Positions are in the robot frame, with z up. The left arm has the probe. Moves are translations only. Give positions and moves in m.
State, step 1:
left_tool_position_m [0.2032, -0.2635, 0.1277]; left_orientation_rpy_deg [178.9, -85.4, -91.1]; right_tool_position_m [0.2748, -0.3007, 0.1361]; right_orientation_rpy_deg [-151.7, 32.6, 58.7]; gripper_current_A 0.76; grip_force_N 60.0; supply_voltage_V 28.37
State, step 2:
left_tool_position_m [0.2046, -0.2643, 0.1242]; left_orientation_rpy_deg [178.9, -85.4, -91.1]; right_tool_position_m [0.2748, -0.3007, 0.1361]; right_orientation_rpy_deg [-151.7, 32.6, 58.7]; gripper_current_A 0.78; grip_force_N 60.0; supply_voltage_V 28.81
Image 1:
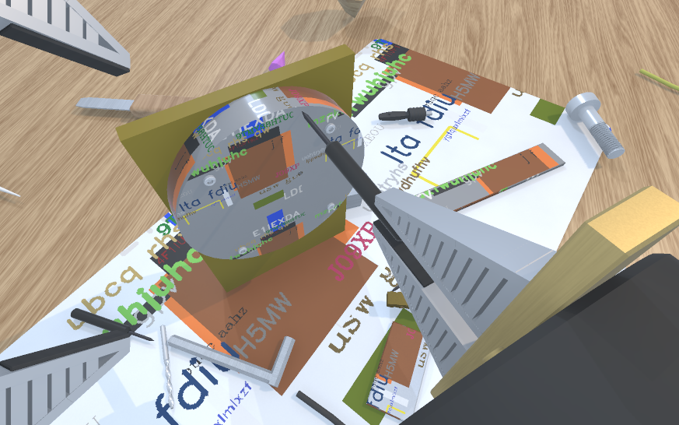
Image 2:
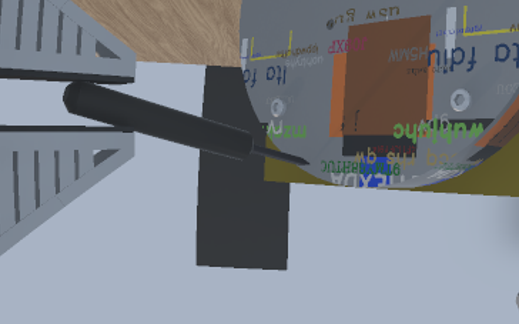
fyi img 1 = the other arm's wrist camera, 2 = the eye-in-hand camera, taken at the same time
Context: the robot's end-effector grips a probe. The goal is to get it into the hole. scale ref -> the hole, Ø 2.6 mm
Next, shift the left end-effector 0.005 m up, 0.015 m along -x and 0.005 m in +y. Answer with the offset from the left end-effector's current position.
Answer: [-0.0150, 0.0050, 0.0050]

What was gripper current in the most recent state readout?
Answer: 0.78 A
